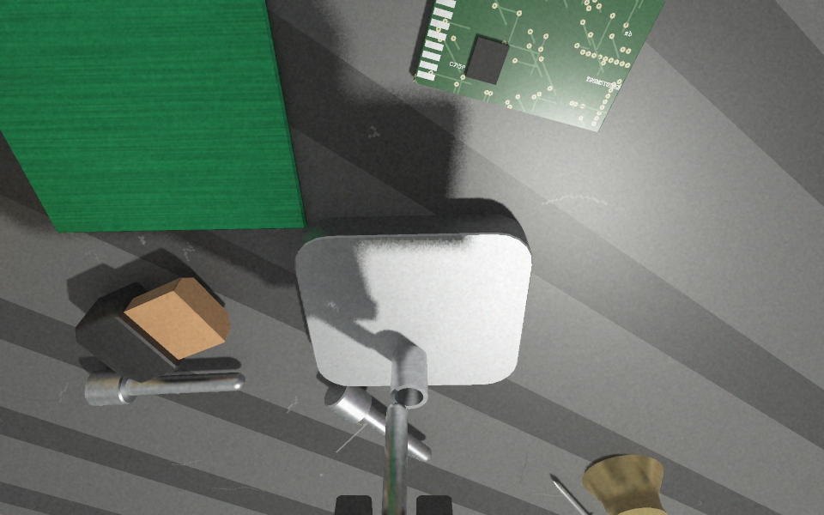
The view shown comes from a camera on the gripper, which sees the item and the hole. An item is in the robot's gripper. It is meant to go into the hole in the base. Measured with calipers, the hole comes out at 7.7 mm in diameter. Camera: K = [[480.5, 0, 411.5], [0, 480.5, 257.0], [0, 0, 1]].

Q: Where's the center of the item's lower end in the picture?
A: (397, 404)
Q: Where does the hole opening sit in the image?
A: (409, 397)
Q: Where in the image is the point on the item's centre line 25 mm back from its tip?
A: (394, 500)
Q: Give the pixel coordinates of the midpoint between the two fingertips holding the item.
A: (394, 504)
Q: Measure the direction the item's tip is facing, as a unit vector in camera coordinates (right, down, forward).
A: [0.00, -0.64, 0.77]
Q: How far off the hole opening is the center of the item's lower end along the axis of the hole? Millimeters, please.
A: 1.5 mm
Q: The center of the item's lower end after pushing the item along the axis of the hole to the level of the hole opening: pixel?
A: (397, 399)
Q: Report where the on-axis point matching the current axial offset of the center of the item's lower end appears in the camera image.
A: (408, 401)
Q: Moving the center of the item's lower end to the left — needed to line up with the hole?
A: No
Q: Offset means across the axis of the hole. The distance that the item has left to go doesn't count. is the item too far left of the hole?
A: yes
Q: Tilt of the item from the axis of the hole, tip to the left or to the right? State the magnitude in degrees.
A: 0°
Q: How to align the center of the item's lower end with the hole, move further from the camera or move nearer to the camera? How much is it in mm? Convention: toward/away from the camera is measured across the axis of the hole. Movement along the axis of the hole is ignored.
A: Nearer, 1.2 mm
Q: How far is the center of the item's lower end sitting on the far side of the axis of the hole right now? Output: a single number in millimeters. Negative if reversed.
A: 1.2
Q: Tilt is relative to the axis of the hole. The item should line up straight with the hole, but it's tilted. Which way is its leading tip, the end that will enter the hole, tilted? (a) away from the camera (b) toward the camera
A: b
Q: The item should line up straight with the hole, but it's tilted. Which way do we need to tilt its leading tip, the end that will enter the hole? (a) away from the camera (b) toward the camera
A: a
